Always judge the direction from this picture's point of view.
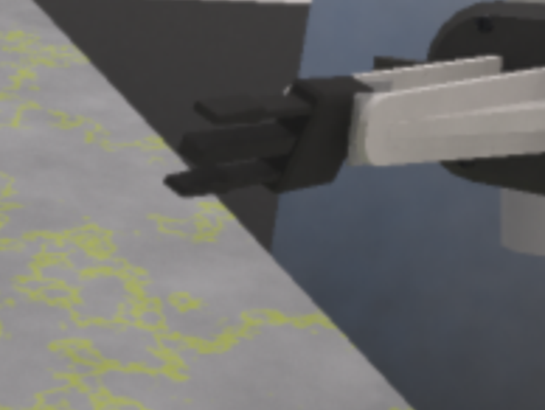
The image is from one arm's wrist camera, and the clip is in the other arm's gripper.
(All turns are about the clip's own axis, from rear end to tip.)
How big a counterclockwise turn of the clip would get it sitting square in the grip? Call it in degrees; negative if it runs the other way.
22
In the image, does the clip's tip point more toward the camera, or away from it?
toward
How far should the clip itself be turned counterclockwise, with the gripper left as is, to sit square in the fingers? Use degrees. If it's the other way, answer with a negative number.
22
